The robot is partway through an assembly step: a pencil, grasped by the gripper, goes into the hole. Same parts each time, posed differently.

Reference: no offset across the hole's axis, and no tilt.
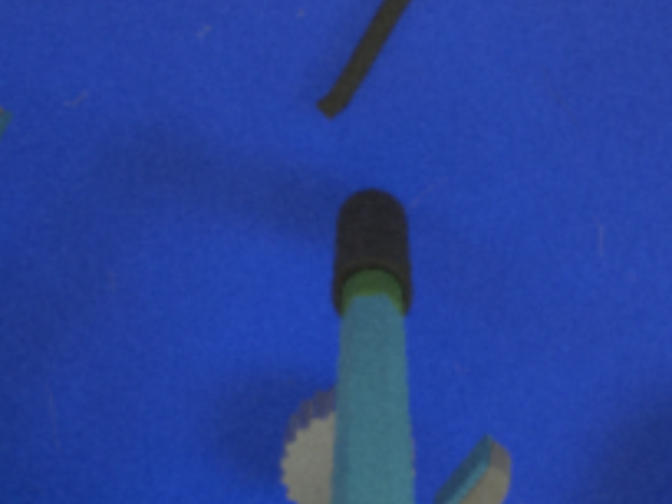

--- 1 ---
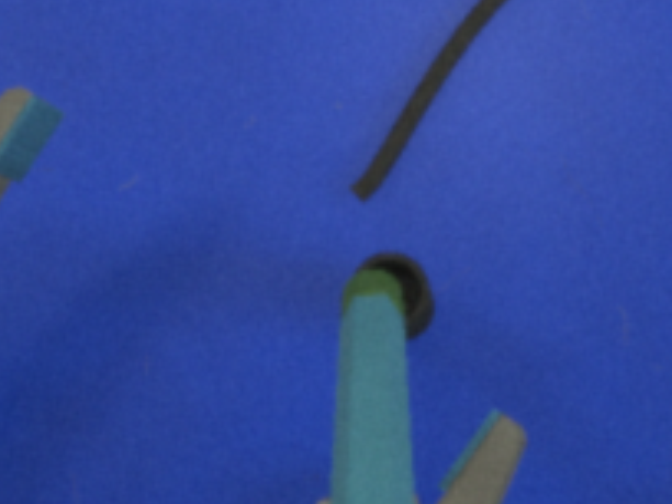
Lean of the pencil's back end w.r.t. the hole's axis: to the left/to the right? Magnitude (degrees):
Right, 3°
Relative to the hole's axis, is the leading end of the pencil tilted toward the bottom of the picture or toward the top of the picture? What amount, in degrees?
Up, 24°
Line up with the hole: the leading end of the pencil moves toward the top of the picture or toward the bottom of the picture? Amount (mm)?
Up, 1.3 mm
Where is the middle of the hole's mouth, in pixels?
(389, 291)
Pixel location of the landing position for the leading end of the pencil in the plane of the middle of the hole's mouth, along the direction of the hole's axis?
(374, 298)

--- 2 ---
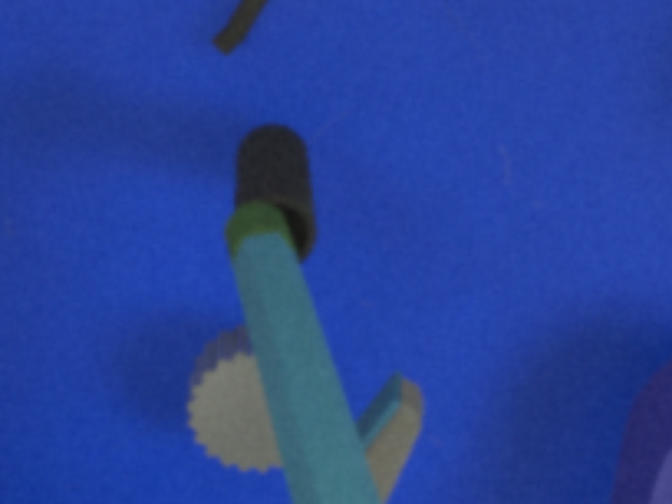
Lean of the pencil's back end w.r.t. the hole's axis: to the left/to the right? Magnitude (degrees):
Right, 7°
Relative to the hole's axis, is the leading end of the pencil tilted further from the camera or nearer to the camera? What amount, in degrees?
Nearer, 5°
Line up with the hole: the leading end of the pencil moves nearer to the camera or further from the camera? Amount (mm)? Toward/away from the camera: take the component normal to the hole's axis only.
Further, 1.7 mm
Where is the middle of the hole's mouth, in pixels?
(275, 234)
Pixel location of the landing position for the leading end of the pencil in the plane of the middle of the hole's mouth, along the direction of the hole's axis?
(254, 225)

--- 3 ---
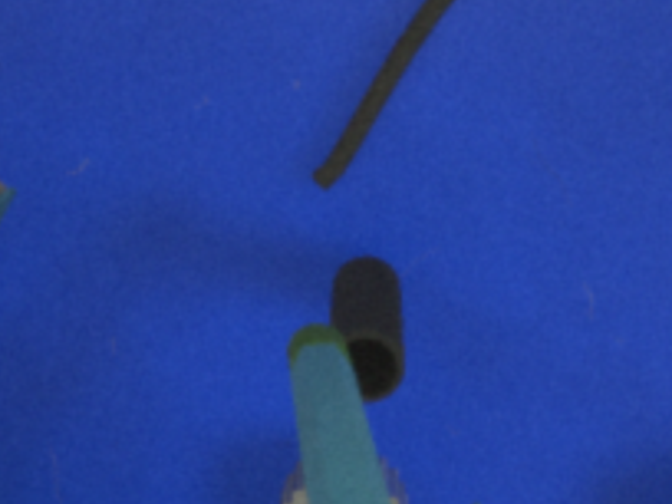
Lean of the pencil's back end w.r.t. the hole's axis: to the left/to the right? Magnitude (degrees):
Right, 5°
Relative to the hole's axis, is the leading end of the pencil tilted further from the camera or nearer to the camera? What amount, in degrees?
Further, 5°
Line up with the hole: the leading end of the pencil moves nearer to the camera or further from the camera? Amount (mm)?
Further, 4.0 mm
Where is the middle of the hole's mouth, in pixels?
(365, 367)
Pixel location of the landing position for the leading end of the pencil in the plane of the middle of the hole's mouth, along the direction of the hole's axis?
(316, 344)
